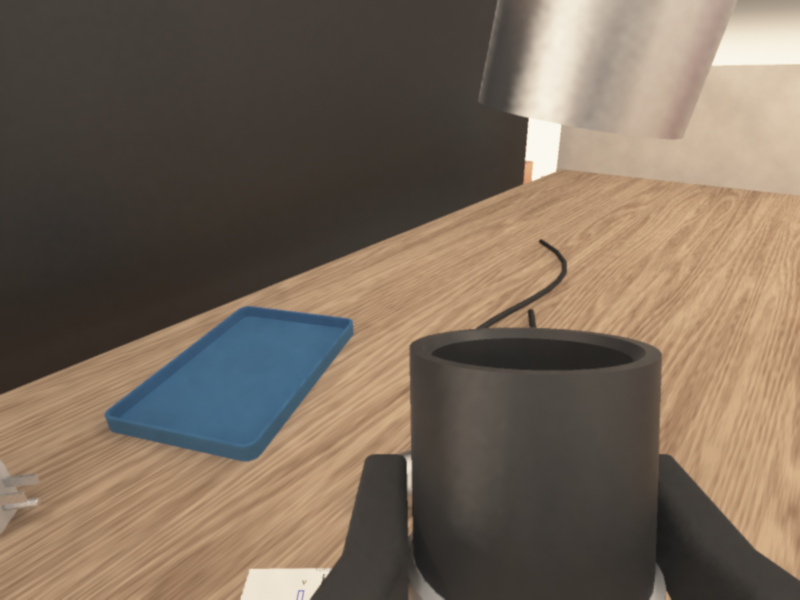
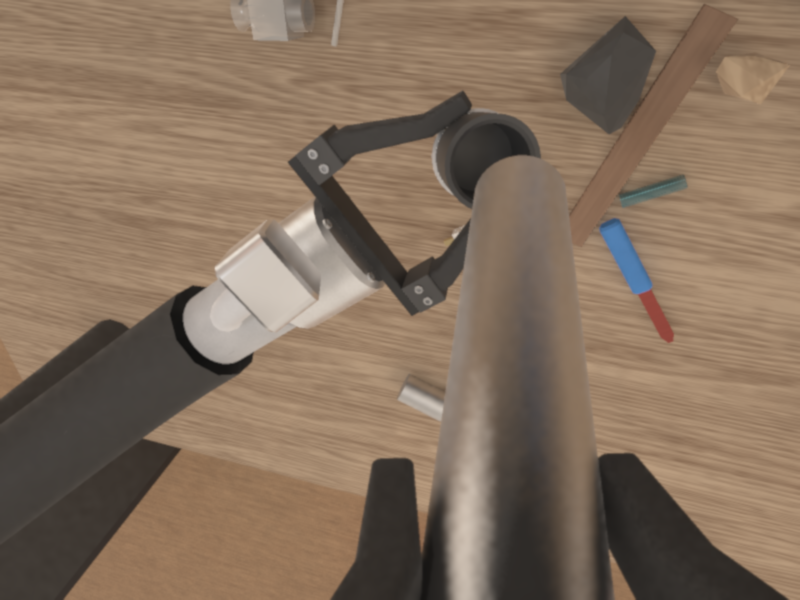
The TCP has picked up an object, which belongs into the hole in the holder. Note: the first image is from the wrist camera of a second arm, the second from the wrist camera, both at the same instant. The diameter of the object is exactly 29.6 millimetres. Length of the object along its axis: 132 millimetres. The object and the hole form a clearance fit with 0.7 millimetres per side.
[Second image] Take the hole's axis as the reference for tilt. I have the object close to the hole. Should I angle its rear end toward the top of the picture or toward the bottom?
Top
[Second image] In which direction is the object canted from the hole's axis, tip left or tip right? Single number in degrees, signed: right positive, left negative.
12
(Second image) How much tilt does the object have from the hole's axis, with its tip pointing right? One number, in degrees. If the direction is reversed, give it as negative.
12
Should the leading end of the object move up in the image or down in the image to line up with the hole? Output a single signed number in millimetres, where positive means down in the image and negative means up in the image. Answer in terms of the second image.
-7
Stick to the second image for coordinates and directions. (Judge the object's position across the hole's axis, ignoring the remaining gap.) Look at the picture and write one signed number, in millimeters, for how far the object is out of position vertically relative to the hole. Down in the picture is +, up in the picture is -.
+7 mm
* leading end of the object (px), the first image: (576, 116)
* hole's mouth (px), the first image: (527, 345)
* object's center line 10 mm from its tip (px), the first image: (597, 41)
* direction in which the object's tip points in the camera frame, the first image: [-0.14, 0.88, 0.46]
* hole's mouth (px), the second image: (492, 164)
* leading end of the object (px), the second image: (519, 197)
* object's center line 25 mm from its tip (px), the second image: (518, 240)
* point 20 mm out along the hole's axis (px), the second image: (504, 171)
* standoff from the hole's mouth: 35 mm
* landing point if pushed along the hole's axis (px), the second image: (496, 181)
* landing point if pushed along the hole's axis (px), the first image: (573, 347)
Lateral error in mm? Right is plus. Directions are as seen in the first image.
7 mm
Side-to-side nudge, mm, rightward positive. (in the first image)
-7 mm
